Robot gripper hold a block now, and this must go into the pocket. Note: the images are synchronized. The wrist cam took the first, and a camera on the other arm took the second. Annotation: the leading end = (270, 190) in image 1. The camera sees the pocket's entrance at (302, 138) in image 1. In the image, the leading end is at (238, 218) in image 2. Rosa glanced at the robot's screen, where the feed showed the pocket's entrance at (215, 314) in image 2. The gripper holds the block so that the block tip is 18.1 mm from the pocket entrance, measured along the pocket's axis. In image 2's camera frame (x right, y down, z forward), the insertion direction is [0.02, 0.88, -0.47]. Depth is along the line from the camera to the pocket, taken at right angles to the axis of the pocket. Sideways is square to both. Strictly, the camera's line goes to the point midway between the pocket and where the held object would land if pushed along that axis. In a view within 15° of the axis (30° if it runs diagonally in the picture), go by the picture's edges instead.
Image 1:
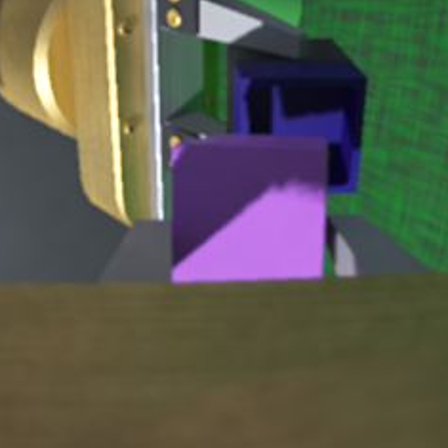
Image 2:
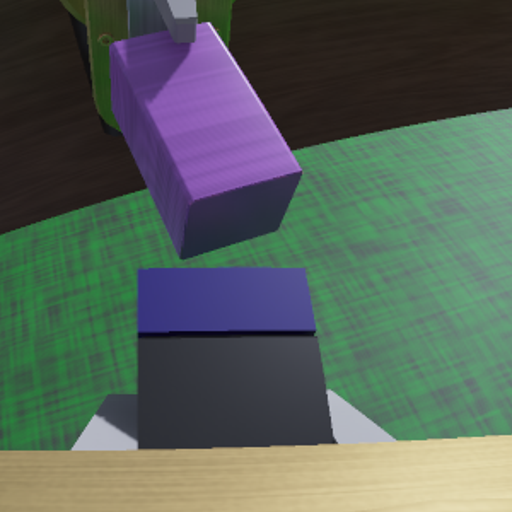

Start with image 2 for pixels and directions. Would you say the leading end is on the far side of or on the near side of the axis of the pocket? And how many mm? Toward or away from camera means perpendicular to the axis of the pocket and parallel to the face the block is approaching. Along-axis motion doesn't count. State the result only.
near side, 9.5 mm
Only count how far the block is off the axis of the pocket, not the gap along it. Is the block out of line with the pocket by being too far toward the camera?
Yes
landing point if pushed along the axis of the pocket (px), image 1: (261, 158)
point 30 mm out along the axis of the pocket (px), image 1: (326, 191)
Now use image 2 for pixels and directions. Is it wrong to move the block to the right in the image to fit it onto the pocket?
Yes
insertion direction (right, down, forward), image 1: [-0.02, -0.47, 0.88]
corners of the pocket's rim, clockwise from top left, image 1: (249, 86), (358, 86), (349, 186), (246, 188)
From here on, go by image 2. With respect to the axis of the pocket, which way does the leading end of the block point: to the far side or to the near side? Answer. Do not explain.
far side
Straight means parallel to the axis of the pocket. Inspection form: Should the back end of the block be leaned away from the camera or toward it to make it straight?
The back end should be leaned 16.5° away from the camera.
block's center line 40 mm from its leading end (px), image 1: (252, 216)
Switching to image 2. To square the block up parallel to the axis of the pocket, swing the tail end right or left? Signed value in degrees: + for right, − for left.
17.6
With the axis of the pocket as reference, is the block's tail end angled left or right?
left
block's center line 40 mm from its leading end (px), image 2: (170, 88)
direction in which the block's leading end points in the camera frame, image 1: [0.21, -0.13, 0.97]
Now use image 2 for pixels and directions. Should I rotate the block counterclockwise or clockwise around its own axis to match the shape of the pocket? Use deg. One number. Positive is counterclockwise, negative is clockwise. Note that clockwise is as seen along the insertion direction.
0.0
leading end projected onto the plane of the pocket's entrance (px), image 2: (247, 285)
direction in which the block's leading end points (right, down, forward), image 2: [0.36, 0.90, -0.24]
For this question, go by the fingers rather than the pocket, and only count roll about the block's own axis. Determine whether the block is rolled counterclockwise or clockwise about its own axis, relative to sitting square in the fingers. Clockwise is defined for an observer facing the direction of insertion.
clockwise
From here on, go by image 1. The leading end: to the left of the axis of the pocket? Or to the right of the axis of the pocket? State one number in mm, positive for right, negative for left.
-11.8
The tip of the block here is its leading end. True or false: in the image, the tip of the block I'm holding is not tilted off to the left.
True
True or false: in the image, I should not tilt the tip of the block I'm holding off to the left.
False
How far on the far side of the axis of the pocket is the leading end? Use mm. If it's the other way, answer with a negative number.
1.3
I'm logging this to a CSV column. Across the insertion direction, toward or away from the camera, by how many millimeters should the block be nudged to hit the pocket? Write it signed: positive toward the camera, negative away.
1.3
